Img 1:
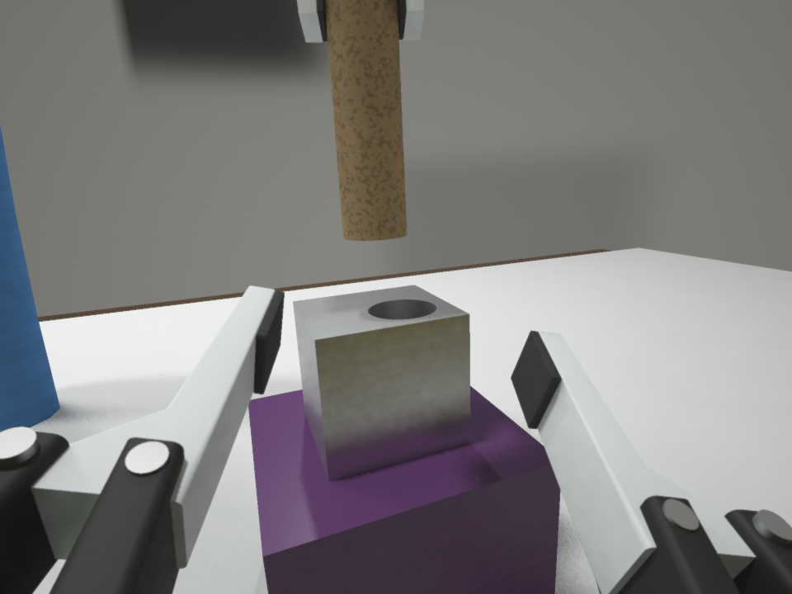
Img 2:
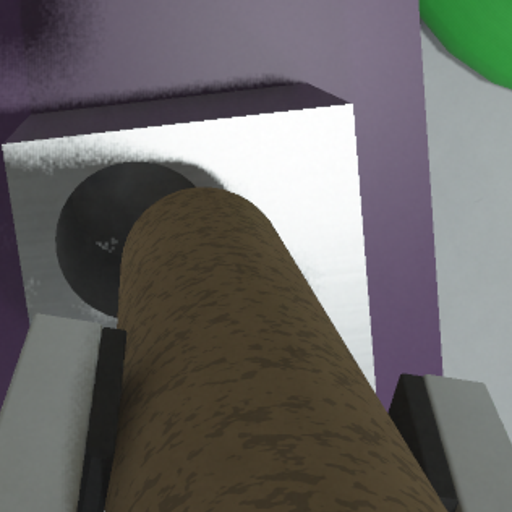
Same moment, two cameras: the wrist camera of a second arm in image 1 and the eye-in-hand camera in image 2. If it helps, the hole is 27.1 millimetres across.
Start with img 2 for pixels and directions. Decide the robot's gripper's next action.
Shift the gripped workpiece 9.5 mm left and 1.9 mm toward the bottom of the picture. Then slide it straight in.
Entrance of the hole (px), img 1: [402, 308]
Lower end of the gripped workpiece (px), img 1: [375, 236]
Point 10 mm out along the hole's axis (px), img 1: [401, 284]
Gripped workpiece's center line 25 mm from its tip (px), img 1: [370, 165]
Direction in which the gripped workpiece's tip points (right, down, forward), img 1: [0.04, 0.97, 0.25]
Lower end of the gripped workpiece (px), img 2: [203, 268]
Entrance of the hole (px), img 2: [137, 242]
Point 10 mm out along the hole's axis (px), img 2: [137, 254]
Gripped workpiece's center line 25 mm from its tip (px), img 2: [214, 312]
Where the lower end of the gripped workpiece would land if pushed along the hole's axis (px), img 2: [194, 230]
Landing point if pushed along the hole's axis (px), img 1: [379, 312]
